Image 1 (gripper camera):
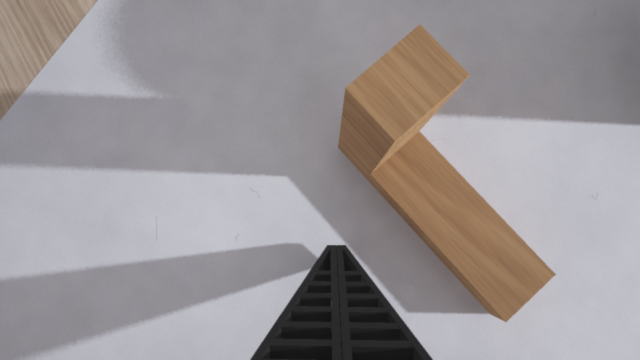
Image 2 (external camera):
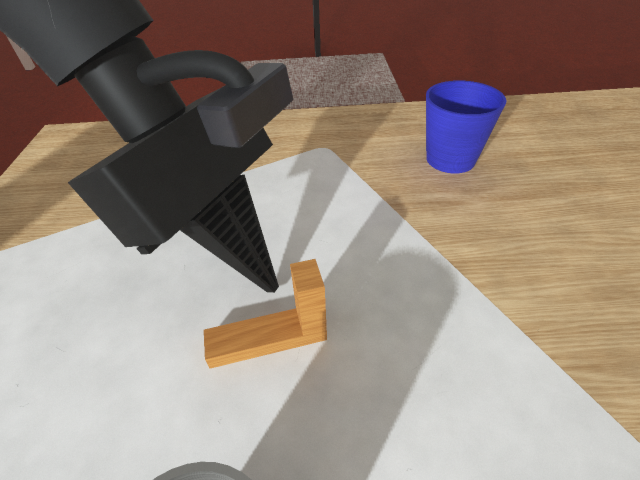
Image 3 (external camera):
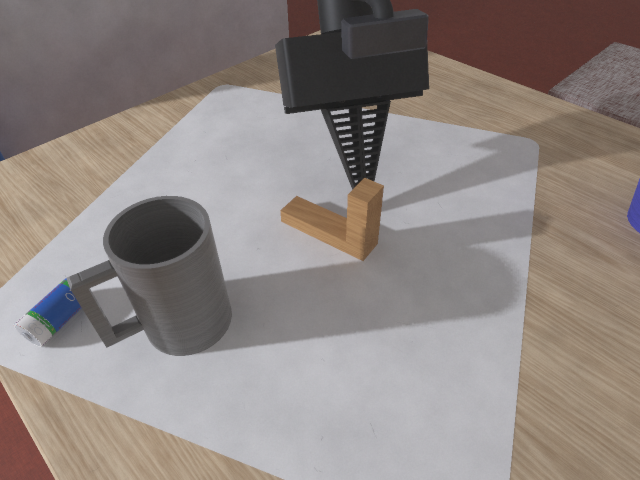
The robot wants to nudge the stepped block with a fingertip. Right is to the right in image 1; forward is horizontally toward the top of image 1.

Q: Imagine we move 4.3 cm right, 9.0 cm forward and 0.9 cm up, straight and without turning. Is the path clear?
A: No.
